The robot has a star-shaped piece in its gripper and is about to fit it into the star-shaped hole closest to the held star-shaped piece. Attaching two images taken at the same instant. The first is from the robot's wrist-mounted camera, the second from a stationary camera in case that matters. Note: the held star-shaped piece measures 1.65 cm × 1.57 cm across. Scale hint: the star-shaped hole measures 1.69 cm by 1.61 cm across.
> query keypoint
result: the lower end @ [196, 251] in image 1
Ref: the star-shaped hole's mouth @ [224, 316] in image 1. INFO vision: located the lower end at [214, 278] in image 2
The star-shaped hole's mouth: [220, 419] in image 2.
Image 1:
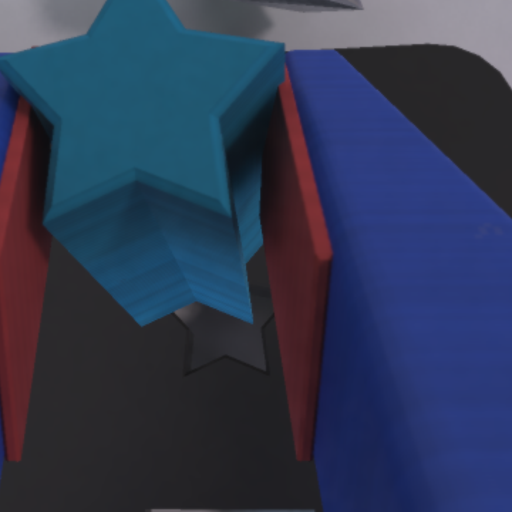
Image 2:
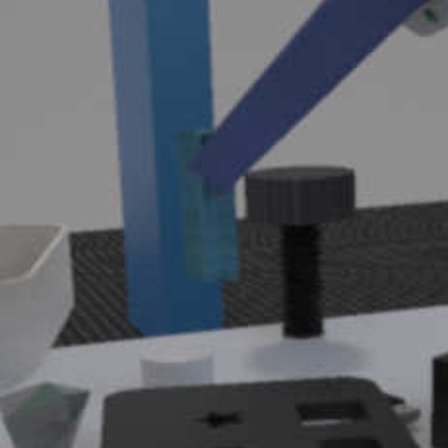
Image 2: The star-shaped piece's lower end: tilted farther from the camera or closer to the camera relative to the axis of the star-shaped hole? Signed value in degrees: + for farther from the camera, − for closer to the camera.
0

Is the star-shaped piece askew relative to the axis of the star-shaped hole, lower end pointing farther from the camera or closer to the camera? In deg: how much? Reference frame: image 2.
0°

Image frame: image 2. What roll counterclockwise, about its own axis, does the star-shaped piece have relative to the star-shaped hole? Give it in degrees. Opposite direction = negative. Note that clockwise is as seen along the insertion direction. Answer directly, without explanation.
0

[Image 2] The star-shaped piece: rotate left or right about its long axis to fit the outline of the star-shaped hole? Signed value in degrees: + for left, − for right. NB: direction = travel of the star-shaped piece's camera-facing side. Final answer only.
0

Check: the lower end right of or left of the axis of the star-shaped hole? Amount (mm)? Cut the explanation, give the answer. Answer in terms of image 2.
0.0 mm

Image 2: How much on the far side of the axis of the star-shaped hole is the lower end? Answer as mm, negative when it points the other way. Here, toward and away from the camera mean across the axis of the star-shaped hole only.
0.0
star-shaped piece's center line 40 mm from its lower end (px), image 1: [142, 113]
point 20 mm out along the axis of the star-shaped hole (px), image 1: [214, 292]
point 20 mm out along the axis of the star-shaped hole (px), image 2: [217, 356]
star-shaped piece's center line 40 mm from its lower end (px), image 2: [208, 142]
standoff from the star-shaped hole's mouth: 44.3 mm
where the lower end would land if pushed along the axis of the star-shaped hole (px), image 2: [220, 419]
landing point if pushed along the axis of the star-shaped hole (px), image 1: [224, 317]
